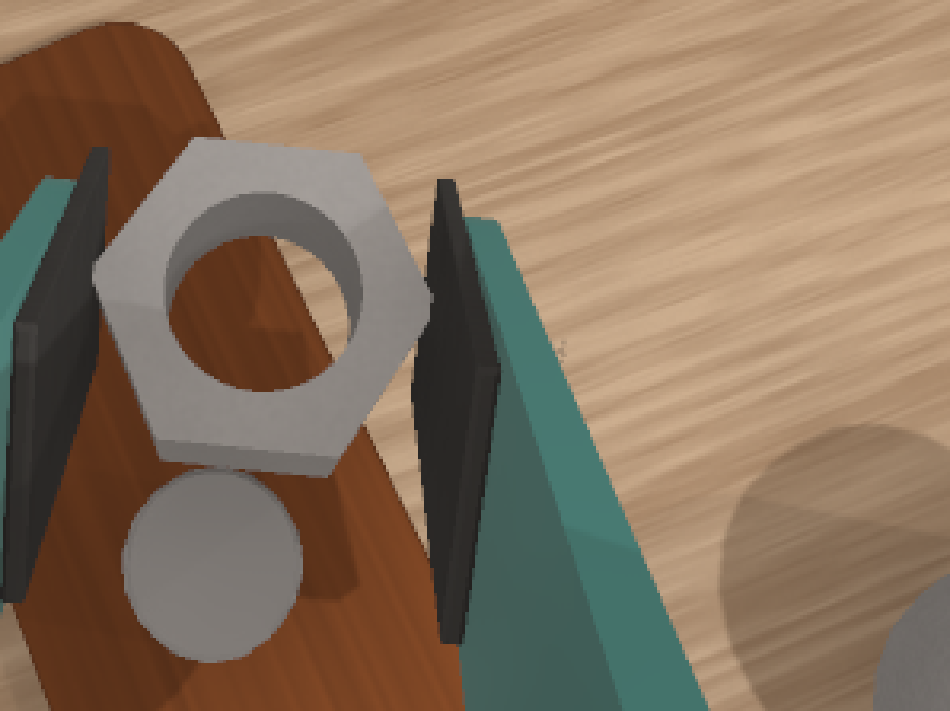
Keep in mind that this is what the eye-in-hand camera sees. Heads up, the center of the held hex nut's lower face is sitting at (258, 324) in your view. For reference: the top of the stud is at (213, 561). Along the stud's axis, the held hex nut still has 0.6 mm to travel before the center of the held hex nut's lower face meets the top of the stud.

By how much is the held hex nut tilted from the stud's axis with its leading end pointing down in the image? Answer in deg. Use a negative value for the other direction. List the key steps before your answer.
Leading end at (258, 324)
10 mm back along its center line: (262, 299)
If it were straight, that would be at (260, 302)
The difference has a component of 3.2 px up in the image
At about 11.65 px/mm, that's 3.2 / 11.65 = 0.3 mm
Its top leans asin(0.3 / 10) = 2° that way, so its leading end points down in the image
Answer: 2
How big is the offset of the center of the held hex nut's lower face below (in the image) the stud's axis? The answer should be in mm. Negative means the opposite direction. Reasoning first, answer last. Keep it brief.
Leading end at (258, 324), stud at (213, 561)
Gap along the axis ≈ 0.6 mm
Pushed straight on, it lands at (258, 325)
Its miss has a component of 235.5 px up in the image
Scale that way ≈ 11.66 px/mm
Offset = 235.5 / 11.66 = 20.2 mm
Answer: -20.2
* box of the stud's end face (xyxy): [129, 473, 295, 654]
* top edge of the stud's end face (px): (214, 473)
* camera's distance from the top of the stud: 13.0 cm
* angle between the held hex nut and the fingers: 41 deg
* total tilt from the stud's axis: 2 deg
